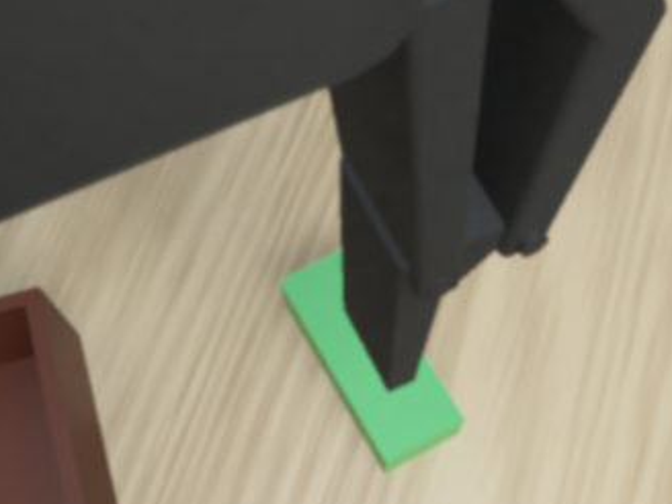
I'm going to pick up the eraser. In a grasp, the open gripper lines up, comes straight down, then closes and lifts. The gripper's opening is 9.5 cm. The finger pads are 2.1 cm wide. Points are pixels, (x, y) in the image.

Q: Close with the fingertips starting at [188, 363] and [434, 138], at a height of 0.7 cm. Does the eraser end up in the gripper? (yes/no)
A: no
